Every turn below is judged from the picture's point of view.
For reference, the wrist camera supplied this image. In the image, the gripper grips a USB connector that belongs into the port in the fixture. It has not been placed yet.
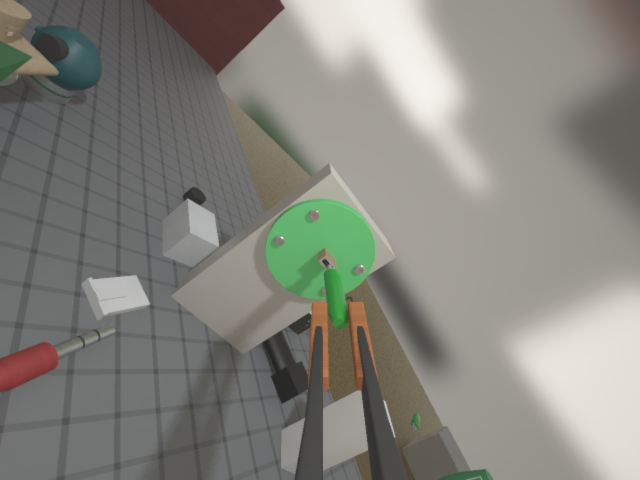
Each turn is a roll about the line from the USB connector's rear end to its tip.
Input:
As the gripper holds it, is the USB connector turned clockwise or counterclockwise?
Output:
counterclockwise
